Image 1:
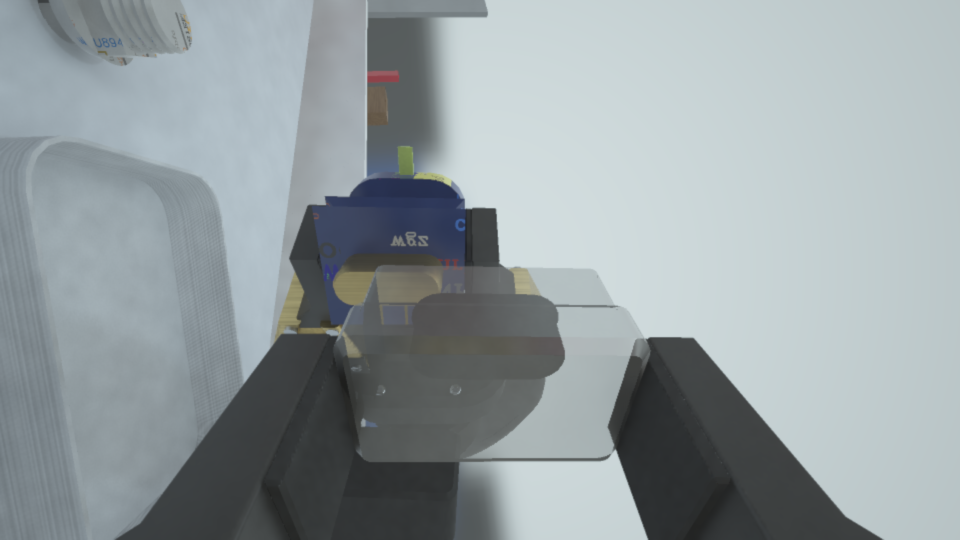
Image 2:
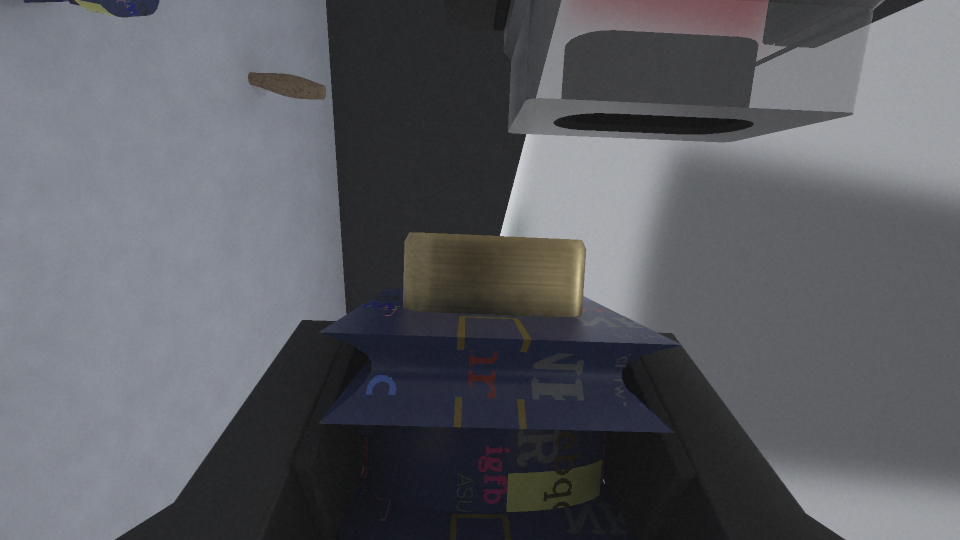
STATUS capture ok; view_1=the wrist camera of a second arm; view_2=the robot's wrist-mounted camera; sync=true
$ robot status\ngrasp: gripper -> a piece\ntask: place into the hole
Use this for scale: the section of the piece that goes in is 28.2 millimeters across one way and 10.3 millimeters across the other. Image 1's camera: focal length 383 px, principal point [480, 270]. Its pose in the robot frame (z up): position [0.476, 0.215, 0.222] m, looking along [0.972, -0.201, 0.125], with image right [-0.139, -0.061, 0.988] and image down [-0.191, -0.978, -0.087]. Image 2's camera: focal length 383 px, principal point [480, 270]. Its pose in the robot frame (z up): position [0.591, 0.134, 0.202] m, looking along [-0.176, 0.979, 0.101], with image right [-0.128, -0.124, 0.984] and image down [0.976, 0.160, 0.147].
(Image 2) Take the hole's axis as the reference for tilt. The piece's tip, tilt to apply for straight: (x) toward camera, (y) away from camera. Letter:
x
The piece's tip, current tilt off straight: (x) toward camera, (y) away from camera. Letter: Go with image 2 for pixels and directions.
y
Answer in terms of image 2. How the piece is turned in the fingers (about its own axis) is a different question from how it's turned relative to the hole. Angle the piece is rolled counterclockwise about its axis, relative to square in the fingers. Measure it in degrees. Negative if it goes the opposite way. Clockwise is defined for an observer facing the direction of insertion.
0
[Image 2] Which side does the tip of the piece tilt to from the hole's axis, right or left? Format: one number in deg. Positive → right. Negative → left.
-1
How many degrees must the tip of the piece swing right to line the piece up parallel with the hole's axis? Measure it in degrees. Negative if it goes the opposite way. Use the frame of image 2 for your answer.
1
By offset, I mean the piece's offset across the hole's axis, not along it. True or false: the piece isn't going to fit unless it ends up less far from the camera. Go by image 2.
False
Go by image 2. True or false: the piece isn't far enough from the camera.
True
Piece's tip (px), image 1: [386, 289]
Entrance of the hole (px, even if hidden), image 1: [485, 319]
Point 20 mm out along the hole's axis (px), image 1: [482, 270]
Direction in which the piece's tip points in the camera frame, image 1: [0.04, 0.43, -0.90]
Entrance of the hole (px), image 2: [649, 125]
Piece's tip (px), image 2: [495, 236]
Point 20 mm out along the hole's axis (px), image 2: [636, 247]
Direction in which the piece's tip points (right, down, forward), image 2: [0.04, -1.00, -0.08]
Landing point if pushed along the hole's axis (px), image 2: [501, 111]
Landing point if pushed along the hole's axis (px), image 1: [371, 336]
